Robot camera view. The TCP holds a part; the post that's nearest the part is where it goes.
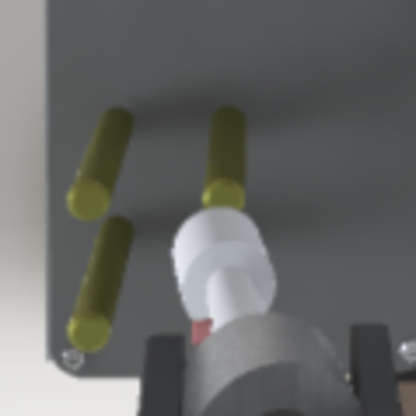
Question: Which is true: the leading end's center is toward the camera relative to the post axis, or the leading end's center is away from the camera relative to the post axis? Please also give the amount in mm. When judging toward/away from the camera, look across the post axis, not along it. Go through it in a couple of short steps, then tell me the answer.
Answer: Leading end at [217, 249], post at [224, 200]
Gap along the axis ≈ 29.9 mm
Pushed straight on, it lands at [221, 183]
Its miss has a component of 17.6 px toward the camera
Scale that way ≈ 5.84 px/mm
Offset = 17.6 / 5.84 = 3.0 mm
Final answer: 3.0 mm toward
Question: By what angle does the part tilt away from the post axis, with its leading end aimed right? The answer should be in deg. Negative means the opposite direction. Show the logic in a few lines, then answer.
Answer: Leading end at [217, 249]
30 mm back along its center line: [245, 338]
If it were straight, that would be at [211, 341]
The difference has a component of 33.5 px right
At about 8.2 px/mm, that's 33.5 / 8.2 = 4.1 mm
Its rear end leans asin(4.1 / 30) = 8° that way, so its leading end points left
Final answer: -8
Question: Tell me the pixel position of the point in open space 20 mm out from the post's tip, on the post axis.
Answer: [221, 244]
